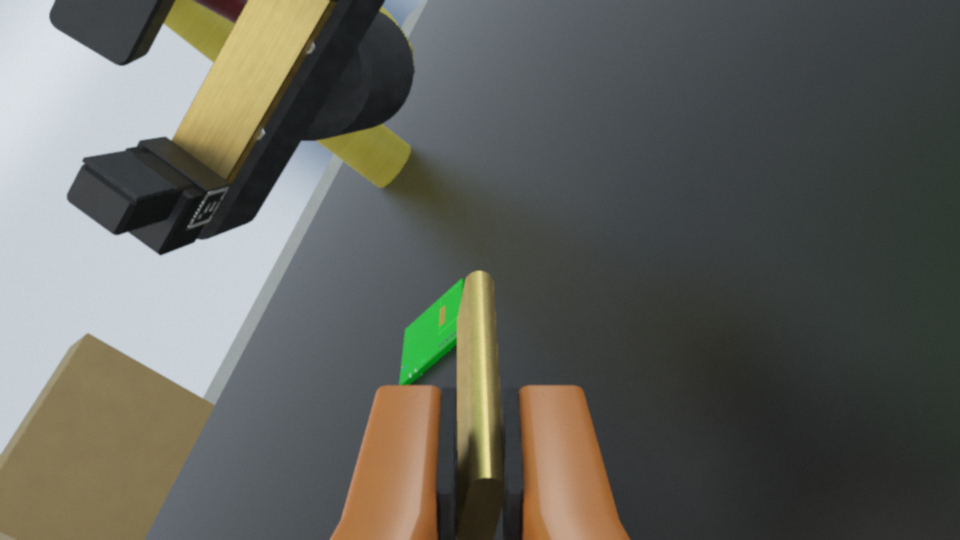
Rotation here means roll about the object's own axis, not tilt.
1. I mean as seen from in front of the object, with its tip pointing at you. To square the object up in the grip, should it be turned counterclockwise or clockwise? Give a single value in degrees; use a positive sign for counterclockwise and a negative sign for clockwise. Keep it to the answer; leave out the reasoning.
-10.1
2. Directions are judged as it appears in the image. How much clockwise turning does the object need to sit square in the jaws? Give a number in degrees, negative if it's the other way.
-10.1
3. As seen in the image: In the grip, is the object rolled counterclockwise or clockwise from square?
clockwise
